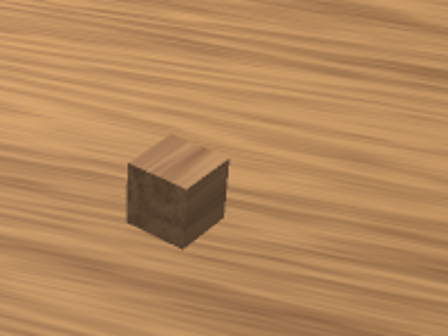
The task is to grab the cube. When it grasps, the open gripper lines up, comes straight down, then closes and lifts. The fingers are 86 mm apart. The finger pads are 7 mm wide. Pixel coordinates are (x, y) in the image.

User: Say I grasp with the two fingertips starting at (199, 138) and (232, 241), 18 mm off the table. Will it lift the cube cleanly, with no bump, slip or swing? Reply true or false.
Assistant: false
